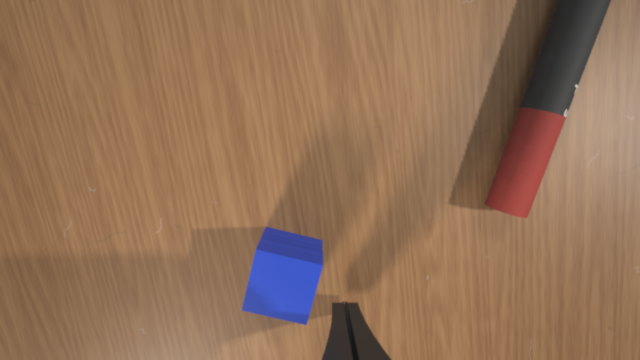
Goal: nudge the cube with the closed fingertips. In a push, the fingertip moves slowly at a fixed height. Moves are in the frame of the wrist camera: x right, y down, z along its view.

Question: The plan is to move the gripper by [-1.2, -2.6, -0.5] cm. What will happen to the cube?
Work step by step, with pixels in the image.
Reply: The push goes from [344, 310] to [317, 252].
In the image, it goes mostly up.
The center of mass is at [284, 272]. Projected to the push's height, it's at [286, 265].
The push's line passes right of the center of mass.
Pushing up, right of the center of mass, turns it counterclockwise.
Answer: It slides, and turns counterclockwise by about 15° (seen from above).

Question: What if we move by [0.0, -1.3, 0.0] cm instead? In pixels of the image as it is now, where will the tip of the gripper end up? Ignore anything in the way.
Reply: [344, 281]

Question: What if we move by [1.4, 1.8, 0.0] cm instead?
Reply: [376, 351]
